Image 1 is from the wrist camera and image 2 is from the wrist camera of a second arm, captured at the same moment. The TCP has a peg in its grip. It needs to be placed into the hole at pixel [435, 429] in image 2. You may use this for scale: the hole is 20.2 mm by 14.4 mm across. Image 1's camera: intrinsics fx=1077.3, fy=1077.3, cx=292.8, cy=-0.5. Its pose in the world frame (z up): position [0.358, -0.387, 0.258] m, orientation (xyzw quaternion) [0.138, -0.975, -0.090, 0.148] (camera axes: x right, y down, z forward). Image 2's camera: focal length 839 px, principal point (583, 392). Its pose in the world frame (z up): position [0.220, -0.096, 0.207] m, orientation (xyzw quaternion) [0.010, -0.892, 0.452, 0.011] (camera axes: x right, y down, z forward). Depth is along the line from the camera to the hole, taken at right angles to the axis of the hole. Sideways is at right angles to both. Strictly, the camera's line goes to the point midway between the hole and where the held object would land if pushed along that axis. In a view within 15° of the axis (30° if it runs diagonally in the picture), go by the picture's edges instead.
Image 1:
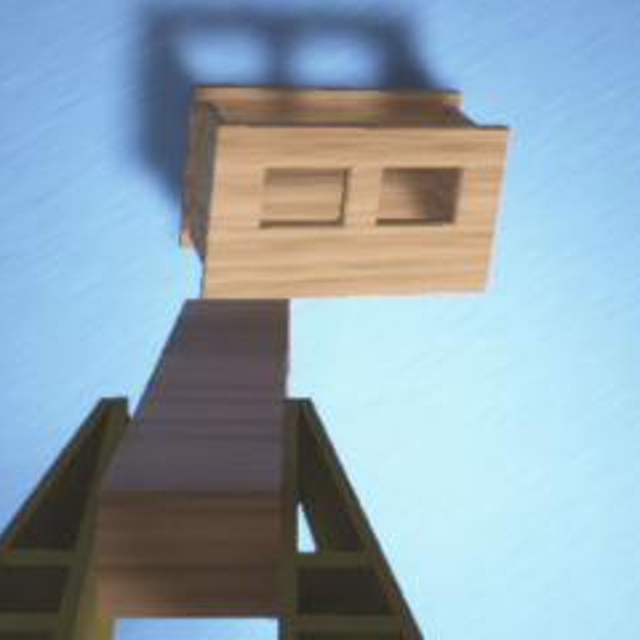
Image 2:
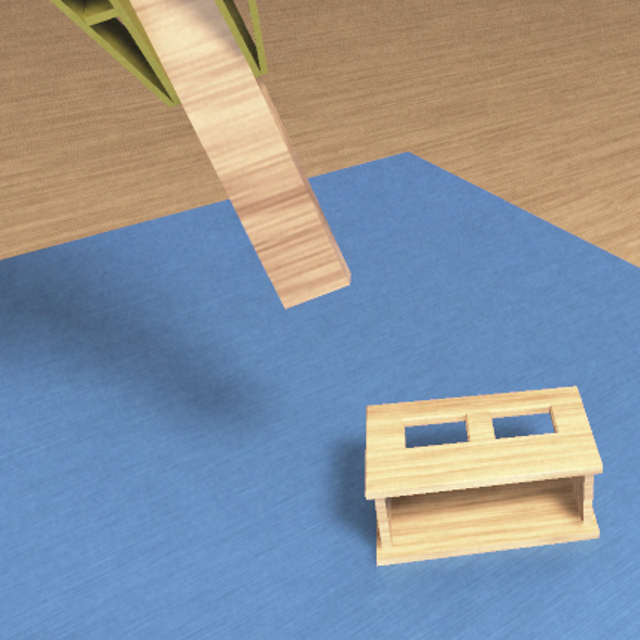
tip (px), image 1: (237, 334)
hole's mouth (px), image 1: (305, 196)
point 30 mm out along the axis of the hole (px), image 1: (345, 252)
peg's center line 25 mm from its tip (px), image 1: (227, 379)
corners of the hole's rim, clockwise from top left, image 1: (266, 167), (349, 167), (342, 224), (260, 225)
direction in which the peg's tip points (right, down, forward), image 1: [0.01, 0.04, 1.00]
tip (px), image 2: (318, 291)
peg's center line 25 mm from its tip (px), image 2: (278, 206)
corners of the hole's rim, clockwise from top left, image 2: (403, 419), (464, 413), (468, 440), (405, 446)
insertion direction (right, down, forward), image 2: [-0.03, 0.81, 0.59]
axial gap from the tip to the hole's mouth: 56.0 mm
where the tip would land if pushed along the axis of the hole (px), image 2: (346, 444)
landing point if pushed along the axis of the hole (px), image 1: (184, 209)

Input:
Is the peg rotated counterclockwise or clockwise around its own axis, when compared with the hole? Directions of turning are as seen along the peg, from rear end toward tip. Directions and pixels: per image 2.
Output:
counterclockwise

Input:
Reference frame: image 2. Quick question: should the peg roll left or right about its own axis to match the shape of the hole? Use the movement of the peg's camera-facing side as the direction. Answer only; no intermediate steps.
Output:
left

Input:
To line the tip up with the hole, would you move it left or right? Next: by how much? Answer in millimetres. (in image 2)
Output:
28.5 mm right

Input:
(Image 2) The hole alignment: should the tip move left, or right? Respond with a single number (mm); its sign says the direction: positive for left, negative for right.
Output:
-28.5

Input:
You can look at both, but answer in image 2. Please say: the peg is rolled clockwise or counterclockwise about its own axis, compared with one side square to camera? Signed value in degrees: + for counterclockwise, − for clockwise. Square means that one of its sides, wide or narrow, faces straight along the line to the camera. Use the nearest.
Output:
-9

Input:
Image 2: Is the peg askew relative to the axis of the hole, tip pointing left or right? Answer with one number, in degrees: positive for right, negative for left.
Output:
16

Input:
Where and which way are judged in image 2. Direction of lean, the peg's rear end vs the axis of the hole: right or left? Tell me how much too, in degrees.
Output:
16° left

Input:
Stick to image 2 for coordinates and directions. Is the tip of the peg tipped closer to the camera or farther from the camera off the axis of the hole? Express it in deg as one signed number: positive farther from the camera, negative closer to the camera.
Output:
-15

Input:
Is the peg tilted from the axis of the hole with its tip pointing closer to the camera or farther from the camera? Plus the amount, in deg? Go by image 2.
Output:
15° closer
